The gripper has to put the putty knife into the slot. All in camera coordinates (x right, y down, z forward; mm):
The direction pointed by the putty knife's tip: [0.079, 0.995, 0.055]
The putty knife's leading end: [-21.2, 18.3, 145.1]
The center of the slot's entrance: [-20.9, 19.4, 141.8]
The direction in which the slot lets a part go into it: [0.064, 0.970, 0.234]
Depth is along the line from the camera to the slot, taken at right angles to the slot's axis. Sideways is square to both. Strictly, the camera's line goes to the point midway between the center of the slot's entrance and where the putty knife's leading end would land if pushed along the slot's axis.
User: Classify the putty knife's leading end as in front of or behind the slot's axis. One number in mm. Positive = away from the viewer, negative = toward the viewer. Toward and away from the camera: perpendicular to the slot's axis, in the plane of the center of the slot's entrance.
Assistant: 3.4
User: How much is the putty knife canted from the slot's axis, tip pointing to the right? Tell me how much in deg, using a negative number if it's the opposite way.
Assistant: -1
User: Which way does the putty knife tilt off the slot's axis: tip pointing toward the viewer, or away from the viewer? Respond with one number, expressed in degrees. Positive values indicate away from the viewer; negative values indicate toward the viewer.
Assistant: -10
